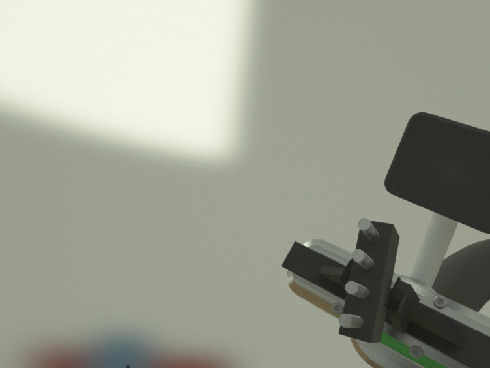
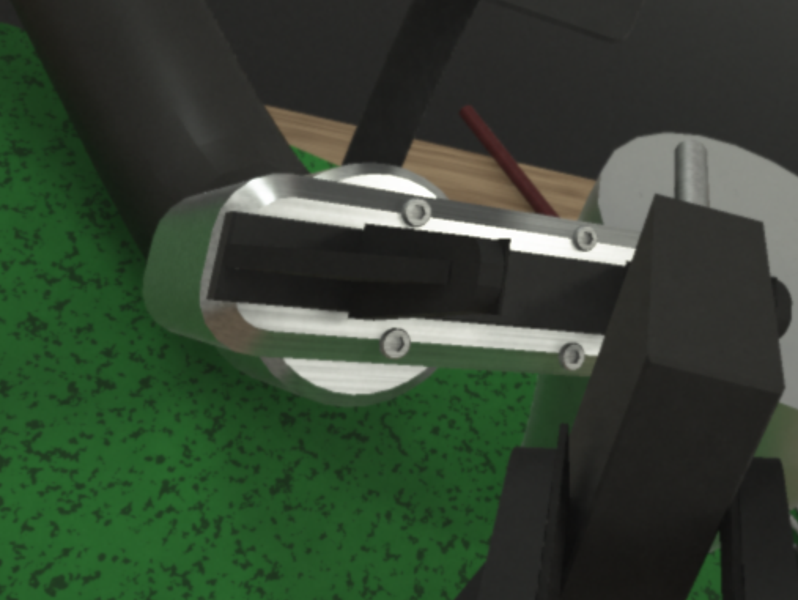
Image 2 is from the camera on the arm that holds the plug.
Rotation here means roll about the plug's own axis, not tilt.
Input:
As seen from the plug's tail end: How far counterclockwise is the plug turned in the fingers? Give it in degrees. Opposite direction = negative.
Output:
-15
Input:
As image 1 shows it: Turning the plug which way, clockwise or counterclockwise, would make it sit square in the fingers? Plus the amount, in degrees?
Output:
15 deg clockwise
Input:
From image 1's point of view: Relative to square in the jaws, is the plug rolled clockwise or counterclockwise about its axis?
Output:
Counterclockwise
